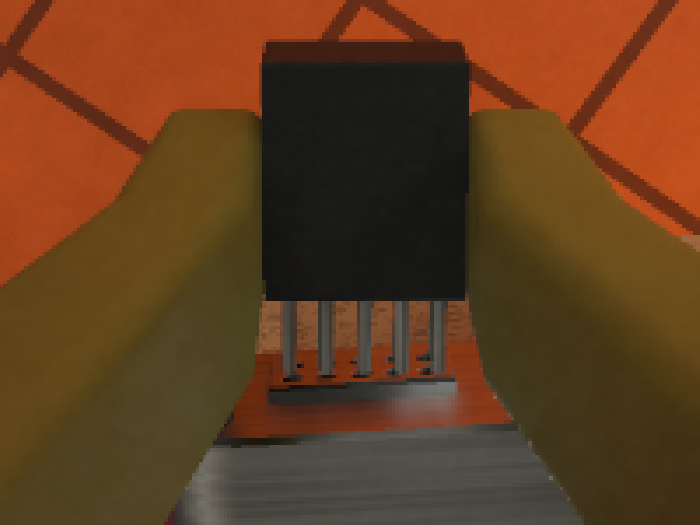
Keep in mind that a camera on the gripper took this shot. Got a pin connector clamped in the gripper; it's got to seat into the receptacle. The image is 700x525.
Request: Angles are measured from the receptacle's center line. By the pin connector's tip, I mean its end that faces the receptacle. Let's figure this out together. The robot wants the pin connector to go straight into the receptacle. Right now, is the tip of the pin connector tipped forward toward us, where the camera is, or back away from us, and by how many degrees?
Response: Back away from us, 4 degrees.

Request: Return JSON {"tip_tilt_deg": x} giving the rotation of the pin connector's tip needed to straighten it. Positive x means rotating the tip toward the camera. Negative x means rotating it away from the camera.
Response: {"tip_tilt_deg": 4}

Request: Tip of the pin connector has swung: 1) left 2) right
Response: 1

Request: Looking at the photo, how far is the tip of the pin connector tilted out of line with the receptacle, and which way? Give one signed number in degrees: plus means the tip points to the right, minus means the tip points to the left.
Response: -4°

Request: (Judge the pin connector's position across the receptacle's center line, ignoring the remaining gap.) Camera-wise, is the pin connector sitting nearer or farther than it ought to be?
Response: nearer
